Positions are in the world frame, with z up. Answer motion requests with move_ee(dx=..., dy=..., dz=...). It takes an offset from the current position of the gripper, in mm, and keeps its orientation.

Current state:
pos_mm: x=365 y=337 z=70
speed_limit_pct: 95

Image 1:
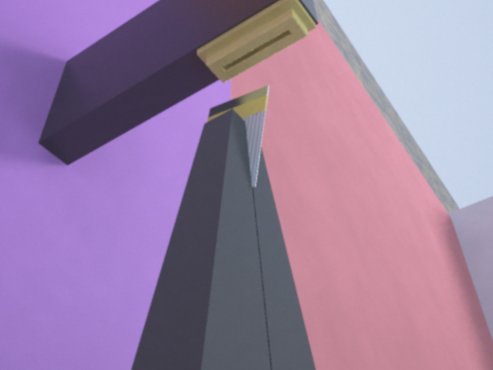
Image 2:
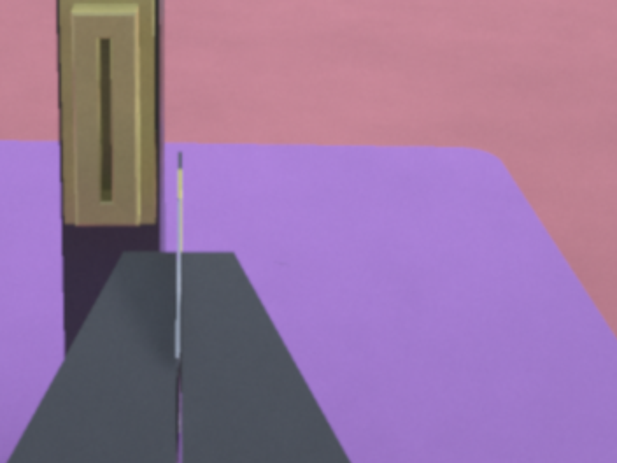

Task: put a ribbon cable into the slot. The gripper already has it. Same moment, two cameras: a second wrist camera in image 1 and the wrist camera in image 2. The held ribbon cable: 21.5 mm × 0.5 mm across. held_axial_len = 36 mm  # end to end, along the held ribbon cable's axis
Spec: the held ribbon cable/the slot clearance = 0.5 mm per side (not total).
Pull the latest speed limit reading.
95%
